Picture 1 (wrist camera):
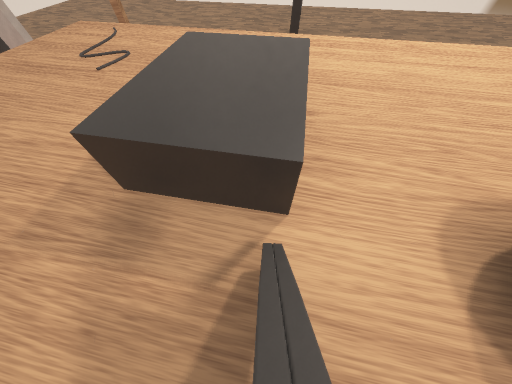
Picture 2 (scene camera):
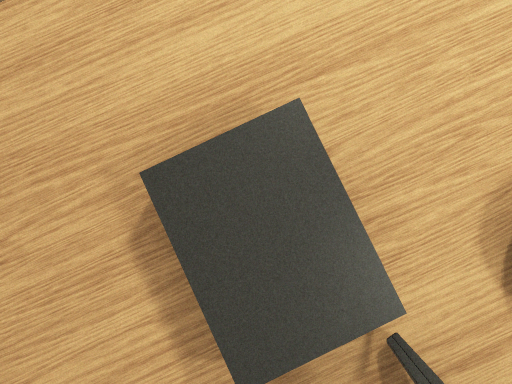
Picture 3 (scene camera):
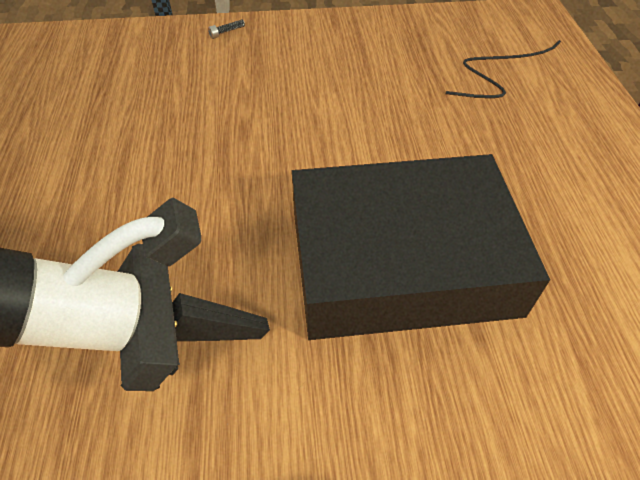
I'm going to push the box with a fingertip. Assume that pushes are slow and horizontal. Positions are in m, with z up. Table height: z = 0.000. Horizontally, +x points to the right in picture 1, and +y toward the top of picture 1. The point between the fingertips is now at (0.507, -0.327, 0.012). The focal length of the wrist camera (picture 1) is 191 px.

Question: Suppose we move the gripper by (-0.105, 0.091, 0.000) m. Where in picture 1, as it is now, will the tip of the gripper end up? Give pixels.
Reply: (164, 162)

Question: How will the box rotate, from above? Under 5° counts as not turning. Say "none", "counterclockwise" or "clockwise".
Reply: clockwise

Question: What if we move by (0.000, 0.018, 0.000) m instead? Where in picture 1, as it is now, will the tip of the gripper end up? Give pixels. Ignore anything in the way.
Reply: (270, 229)
